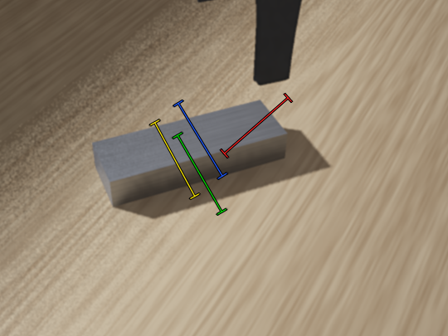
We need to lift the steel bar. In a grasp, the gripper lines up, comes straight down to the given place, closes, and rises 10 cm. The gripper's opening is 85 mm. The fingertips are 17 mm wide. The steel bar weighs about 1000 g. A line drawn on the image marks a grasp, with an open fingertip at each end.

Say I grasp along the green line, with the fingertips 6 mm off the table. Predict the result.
It's held firmly, and lifts cleanly.
